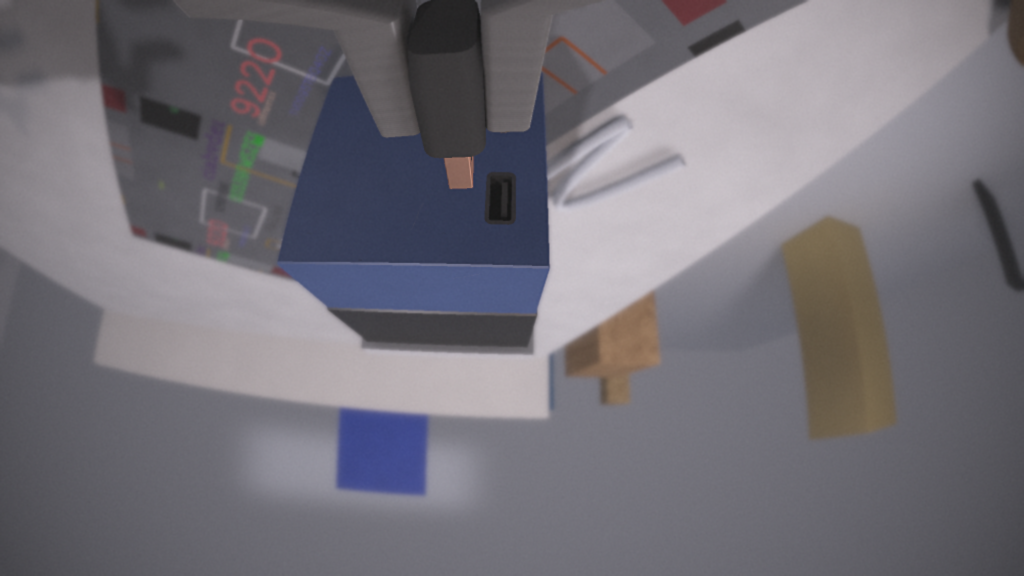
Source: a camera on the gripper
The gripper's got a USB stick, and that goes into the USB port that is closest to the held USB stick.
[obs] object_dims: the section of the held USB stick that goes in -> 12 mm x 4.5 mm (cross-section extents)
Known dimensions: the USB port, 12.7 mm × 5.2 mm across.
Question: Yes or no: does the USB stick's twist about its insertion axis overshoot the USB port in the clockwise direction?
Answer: No
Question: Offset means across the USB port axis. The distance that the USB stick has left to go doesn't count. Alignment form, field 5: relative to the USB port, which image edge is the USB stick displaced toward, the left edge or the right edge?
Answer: Left edge
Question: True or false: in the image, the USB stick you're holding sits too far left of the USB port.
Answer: True
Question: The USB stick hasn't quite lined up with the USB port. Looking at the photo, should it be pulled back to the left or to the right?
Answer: It should be pulled back to the right.
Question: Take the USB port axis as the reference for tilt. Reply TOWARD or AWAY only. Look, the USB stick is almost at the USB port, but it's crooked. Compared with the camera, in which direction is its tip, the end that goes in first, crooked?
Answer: TOWARD
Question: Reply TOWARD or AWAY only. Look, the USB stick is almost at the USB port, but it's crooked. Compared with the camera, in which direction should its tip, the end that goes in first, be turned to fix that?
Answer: AWAY
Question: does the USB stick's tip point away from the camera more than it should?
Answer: no
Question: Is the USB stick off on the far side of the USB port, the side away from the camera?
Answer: No
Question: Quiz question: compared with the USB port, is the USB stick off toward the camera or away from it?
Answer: Toward it
